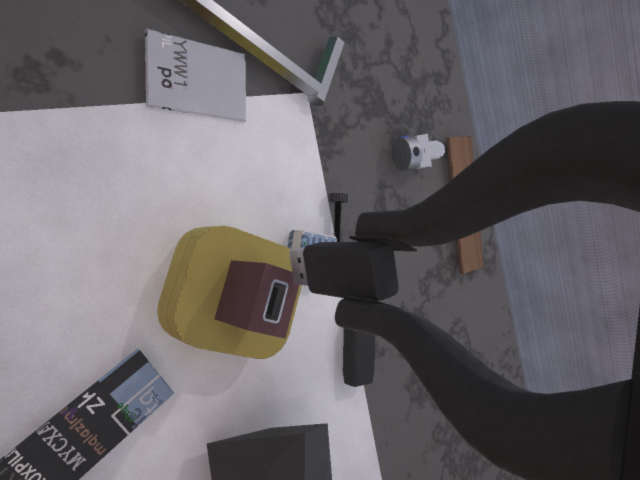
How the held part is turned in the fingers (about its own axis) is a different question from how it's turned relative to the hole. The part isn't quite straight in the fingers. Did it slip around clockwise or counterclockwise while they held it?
It slipped around counterclockwise, 29 degrees.

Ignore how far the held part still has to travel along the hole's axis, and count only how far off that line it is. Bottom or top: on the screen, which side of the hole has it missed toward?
top

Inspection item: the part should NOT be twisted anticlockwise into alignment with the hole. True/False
True

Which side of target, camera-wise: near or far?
Far.

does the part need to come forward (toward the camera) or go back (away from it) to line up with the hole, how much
forward, 3.9 mm
